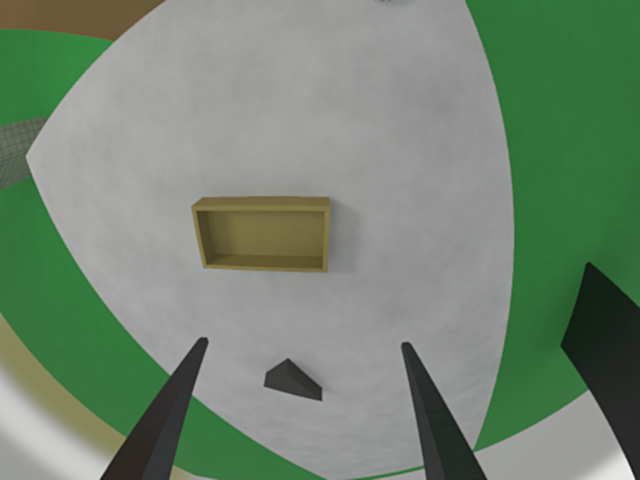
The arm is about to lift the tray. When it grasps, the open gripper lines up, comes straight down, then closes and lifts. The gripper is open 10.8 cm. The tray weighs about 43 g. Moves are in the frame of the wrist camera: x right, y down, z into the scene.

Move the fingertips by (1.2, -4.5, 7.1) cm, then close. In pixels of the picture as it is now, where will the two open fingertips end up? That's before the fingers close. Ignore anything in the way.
(254, 254) and (391, 255)

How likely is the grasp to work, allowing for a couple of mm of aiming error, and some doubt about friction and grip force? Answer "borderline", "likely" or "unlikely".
unlikely

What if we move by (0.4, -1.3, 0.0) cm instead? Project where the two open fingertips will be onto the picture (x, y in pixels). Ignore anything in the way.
(211, 317) and (409, 320)

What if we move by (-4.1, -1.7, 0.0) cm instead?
(147, 305) and (326, 318)

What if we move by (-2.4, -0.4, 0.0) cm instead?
(172, 328) and (358, 339)

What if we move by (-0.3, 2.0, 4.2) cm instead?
(229, 344) and (378, 347)

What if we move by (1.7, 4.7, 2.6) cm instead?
(253, 389) and (407, 388)

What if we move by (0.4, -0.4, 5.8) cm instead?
(242, 308) and (384, 310)

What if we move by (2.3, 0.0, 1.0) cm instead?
(250, 337) and (432, 334)

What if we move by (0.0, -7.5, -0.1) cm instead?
(203, 206) and (405, 206)
